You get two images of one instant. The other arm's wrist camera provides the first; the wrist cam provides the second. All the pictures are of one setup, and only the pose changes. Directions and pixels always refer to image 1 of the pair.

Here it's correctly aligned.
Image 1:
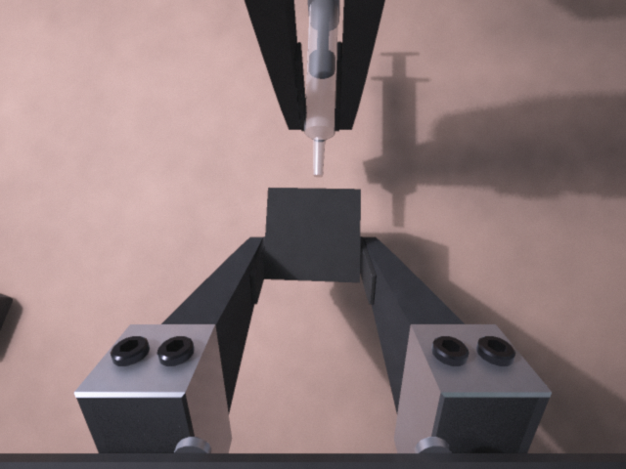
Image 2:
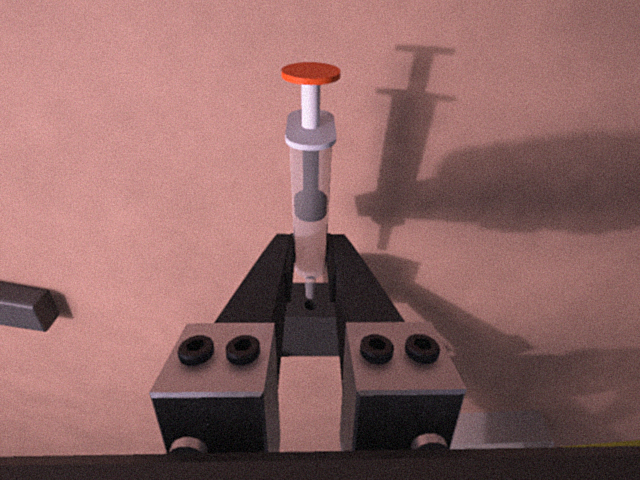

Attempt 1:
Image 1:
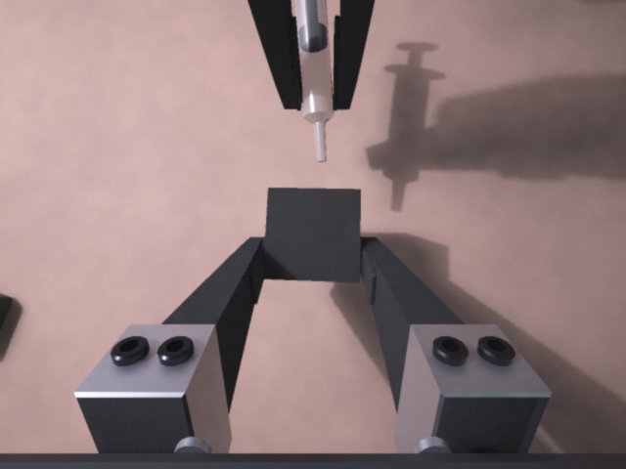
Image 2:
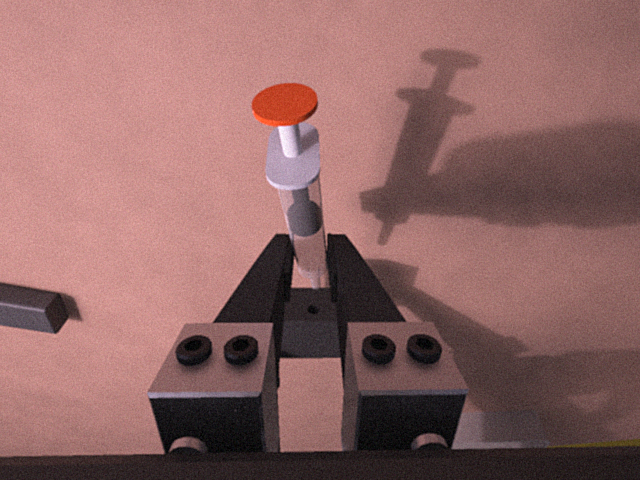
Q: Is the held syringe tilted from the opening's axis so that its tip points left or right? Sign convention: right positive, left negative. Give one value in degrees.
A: +6.1

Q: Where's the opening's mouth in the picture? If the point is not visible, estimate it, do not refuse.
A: (317, 192)

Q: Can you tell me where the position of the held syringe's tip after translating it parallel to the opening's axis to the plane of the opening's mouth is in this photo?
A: (320, 194)

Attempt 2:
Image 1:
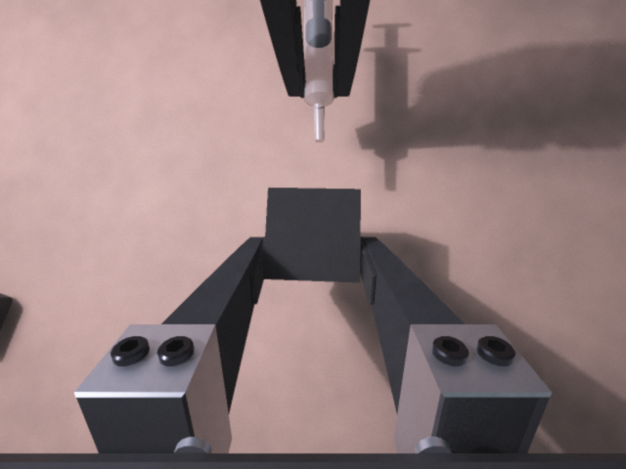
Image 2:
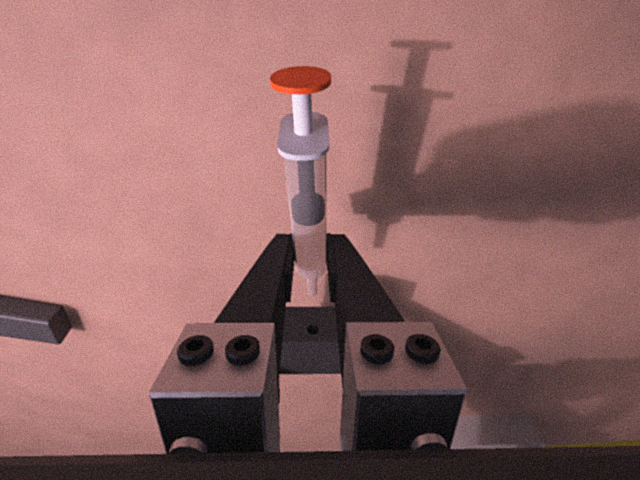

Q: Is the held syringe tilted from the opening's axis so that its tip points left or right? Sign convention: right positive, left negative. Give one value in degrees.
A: +2.4

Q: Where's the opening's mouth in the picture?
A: (317, 192)

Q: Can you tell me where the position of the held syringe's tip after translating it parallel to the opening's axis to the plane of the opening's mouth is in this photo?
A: (317, 195)

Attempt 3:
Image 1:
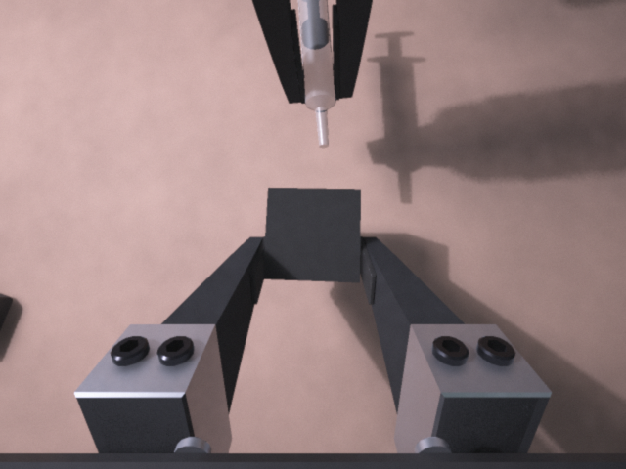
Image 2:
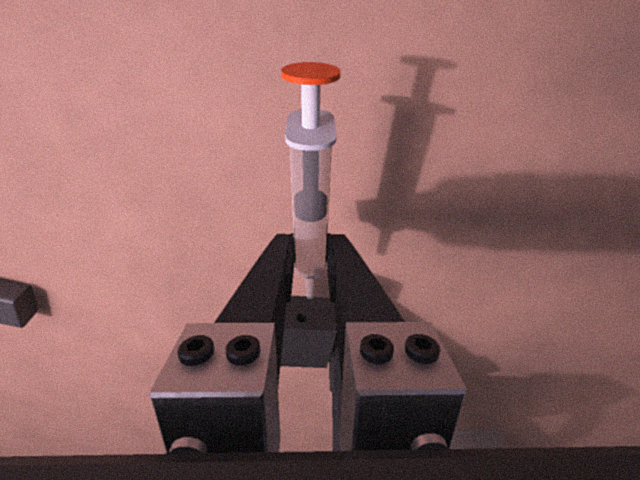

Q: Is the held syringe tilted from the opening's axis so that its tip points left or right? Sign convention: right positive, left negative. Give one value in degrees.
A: +6.0

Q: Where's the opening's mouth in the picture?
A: (317, 192)

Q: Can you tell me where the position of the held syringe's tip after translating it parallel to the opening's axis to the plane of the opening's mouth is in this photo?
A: (322, 191)

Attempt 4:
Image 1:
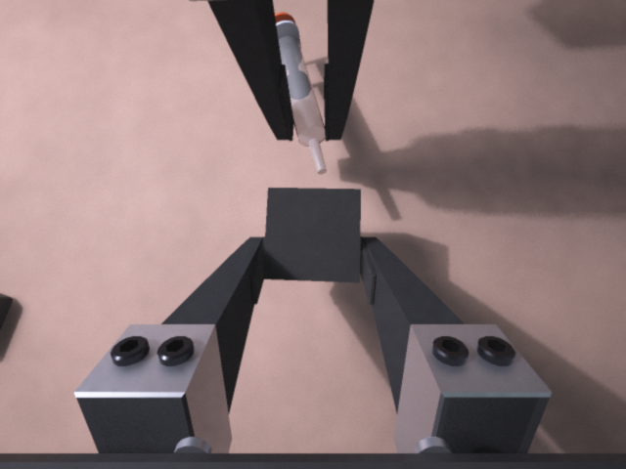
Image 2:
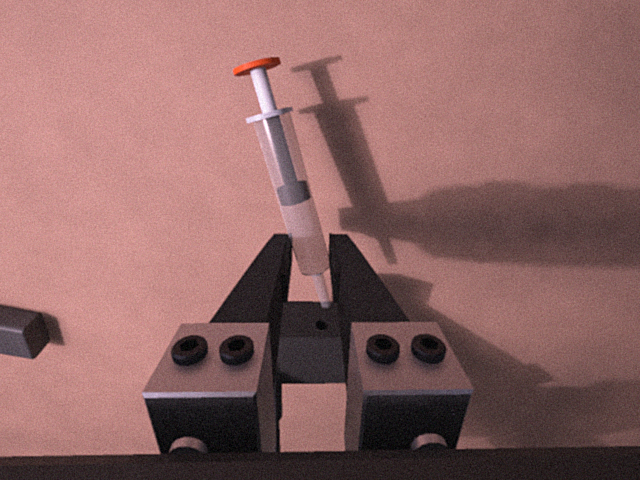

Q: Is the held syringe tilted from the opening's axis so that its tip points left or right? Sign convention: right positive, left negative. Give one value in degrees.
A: +14.8

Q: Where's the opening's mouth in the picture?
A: (317, 192)

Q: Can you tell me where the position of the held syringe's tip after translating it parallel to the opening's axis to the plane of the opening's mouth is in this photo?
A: (321, 194)

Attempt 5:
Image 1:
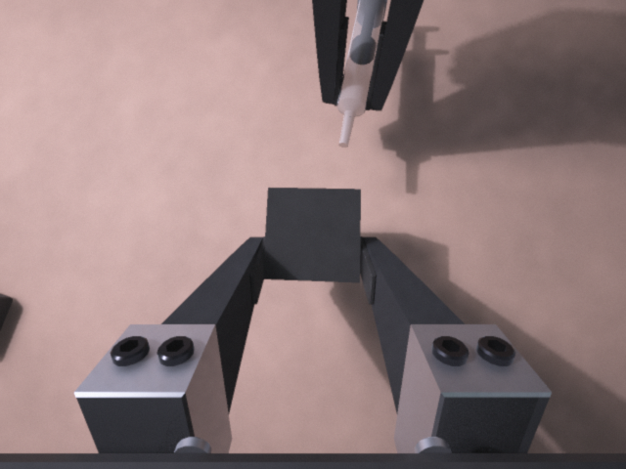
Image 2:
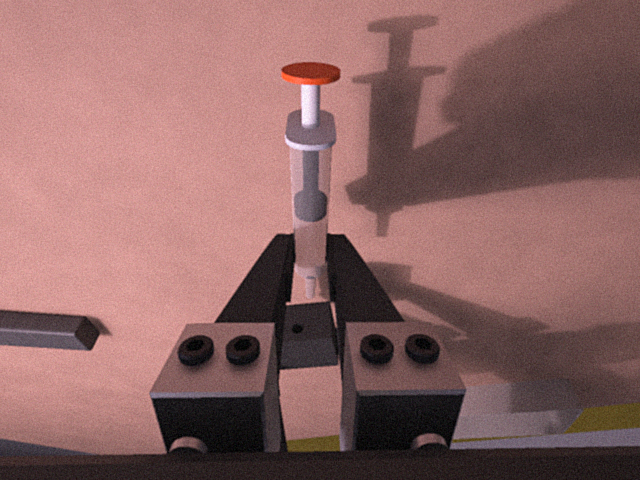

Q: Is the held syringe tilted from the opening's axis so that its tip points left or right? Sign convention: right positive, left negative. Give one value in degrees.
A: -9.3

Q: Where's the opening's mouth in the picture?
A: (317, 192)

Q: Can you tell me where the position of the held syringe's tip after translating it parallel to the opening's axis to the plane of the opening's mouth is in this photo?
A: (342, 196)
